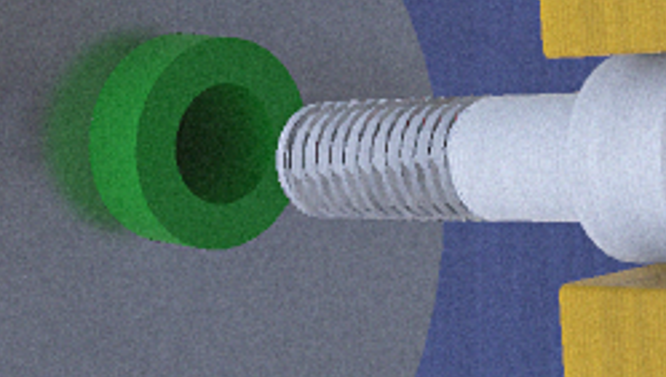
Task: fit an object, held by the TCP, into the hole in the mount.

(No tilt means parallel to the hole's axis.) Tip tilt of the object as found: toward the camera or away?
As found, the tip is tilted 2° away from the camera.
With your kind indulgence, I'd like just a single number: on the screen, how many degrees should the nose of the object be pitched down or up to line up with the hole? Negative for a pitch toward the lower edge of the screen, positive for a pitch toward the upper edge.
+6°
